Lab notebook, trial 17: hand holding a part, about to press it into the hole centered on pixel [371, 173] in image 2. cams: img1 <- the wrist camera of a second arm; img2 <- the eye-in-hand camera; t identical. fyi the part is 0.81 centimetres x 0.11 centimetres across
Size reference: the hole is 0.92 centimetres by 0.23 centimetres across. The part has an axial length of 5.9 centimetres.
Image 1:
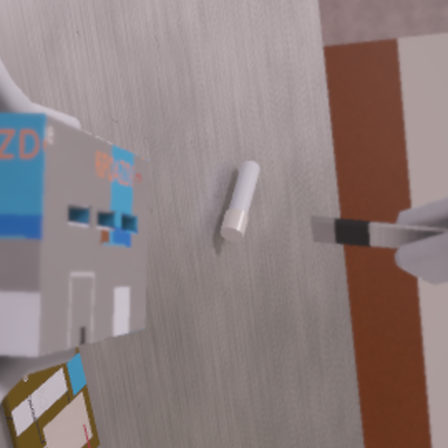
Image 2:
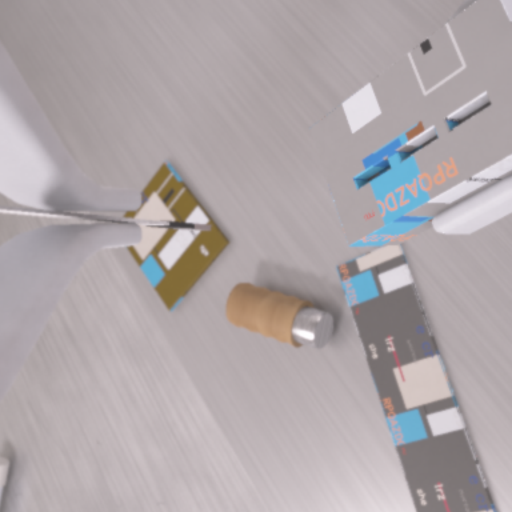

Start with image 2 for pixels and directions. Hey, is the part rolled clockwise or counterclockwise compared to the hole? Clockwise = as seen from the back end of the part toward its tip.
clockwise
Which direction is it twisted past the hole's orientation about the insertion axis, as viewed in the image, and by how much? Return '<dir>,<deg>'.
clockwise,24.0
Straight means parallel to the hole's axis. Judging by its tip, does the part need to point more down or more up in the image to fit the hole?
up
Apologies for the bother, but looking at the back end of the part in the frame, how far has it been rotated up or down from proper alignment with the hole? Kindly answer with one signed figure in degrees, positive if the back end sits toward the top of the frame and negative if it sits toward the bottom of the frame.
+4.5°
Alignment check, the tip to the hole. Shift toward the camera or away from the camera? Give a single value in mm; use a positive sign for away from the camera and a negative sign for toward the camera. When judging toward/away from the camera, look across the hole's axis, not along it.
-22.4
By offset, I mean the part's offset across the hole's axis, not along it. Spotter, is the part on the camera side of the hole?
No
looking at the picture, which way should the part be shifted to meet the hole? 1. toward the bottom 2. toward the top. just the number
2
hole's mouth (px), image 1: (129, 223)
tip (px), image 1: (312, 229)
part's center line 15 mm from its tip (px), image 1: (399, 236)
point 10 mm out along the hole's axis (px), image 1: (192, 224)
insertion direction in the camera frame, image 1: [-0.98, -0.02, 0.20]
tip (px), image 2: (198, 227)
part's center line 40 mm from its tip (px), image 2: (9, 209)
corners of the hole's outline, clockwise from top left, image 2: (354, 178), (386, 157), (390, 167), (357, 188)
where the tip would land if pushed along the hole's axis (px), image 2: (292, 227)
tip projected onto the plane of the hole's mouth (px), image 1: (166, 226)
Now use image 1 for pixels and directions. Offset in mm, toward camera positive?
-25.4 mm
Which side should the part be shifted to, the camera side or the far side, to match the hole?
The camera side, 25.4 mm.
